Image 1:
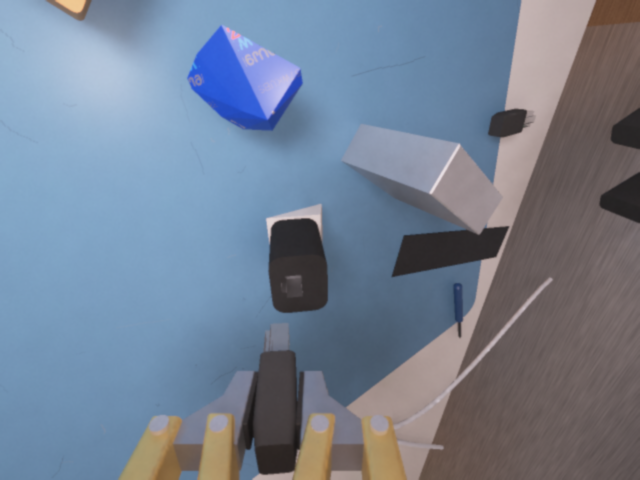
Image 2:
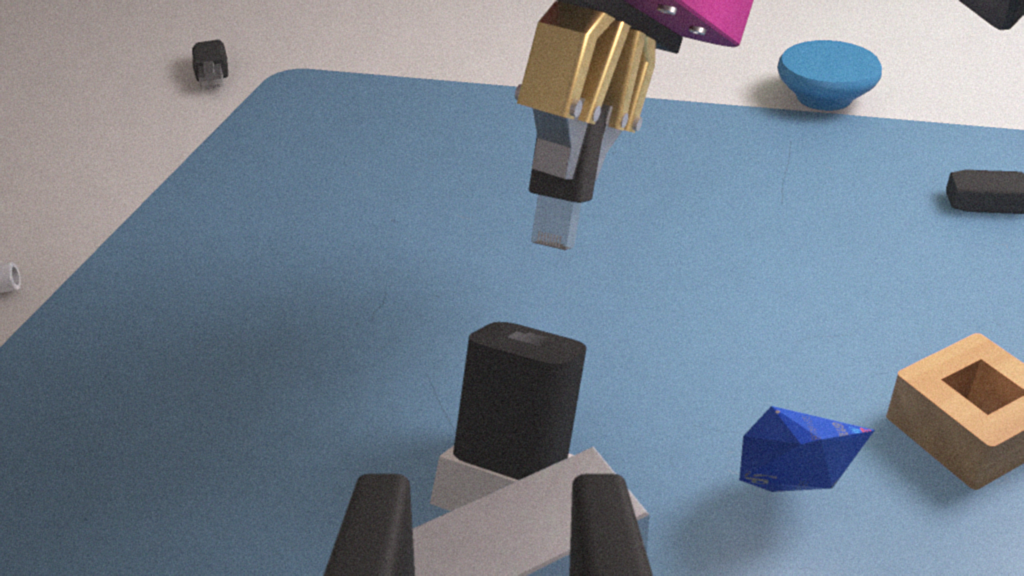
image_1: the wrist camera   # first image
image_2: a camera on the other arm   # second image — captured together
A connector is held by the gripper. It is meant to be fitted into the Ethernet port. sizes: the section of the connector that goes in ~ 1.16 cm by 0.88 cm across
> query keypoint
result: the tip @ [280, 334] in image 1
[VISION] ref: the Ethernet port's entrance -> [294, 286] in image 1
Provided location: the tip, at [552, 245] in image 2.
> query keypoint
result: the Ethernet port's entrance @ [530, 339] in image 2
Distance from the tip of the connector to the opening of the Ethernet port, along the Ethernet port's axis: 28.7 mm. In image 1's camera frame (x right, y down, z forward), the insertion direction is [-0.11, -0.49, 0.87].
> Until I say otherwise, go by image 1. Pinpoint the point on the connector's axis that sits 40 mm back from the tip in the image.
[276, 445]

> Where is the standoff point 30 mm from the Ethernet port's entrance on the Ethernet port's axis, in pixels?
[297, 335]

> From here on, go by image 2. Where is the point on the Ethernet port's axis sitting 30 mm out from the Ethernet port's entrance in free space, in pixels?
[544, 244]

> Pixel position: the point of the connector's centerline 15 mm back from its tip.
[560, 196]

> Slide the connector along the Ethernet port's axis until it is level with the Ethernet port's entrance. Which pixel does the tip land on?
[538, 334]

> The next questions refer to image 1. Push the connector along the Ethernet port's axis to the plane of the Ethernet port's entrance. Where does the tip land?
[280, 287]

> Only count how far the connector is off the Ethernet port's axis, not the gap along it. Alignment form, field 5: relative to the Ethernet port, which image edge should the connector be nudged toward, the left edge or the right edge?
Right edge

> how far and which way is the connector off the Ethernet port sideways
6.3 mm left

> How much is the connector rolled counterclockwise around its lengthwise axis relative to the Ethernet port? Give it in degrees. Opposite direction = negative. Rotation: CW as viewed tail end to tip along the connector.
-2
